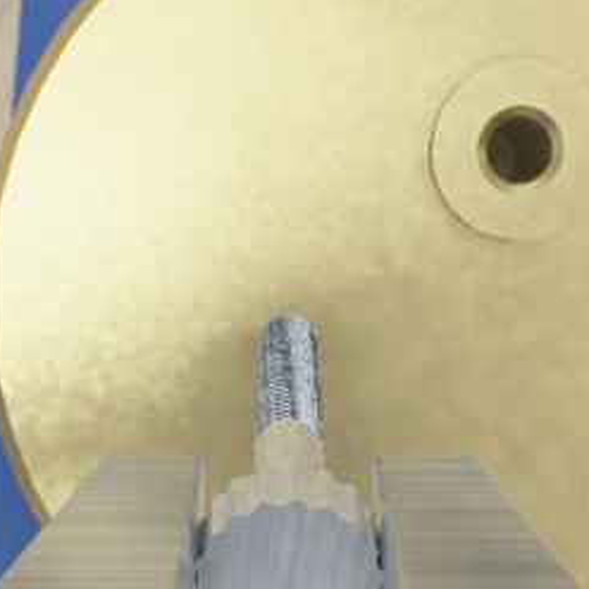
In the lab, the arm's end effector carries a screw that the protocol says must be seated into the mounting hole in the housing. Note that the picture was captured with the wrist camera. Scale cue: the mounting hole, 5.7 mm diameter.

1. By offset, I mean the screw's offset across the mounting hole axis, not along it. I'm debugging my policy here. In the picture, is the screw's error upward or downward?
Downward

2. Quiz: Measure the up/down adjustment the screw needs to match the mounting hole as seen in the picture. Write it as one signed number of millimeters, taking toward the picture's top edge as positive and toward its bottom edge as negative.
+15.6 mm

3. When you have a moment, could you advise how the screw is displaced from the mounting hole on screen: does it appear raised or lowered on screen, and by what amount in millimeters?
Lowered, 15.6 mm

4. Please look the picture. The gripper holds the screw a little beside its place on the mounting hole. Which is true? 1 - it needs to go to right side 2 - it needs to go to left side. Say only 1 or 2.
1

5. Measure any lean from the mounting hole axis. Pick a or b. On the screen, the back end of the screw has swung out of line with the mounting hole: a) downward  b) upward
a

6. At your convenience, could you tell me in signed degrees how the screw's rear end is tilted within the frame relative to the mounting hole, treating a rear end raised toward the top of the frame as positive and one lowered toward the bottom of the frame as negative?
-19°

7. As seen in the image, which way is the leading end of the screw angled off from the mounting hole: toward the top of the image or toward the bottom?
top
